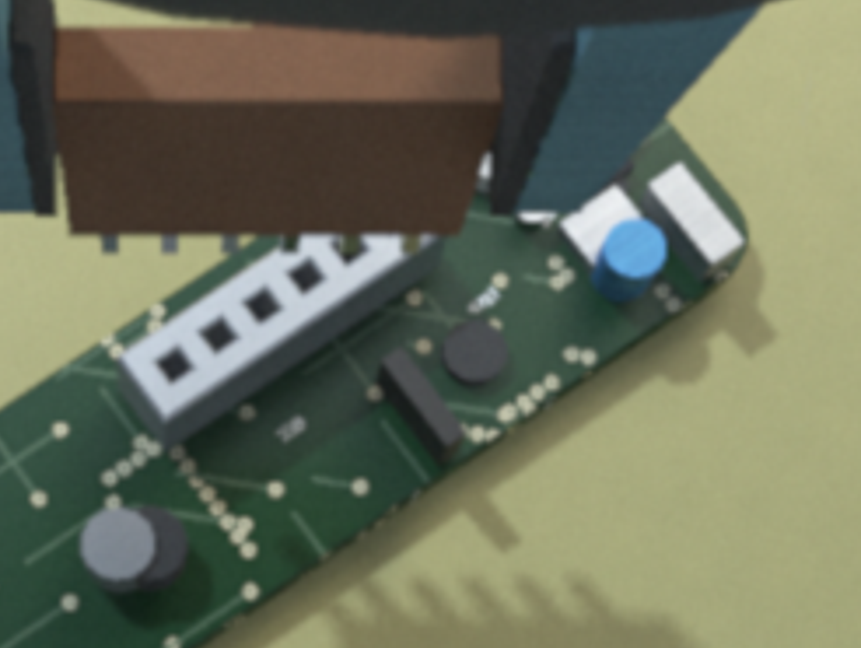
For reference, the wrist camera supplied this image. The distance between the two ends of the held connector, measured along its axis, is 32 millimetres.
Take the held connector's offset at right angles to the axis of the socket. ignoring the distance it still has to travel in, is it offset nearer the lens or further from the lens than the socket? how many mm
nearer the lens, 3.2 mm

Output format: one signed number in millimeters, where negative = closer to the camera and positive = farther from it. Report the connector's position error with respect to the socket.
-3.2

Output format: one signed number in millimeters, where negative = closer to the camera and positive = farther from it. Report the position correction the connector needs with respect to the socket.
3.2

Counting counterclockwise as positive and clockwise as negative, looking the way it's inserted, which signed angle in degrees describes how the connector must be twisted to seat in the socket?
35°

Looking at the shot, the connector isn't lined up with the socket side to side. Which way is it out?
Left

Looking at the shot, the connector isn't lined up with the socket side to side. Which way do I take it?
Right
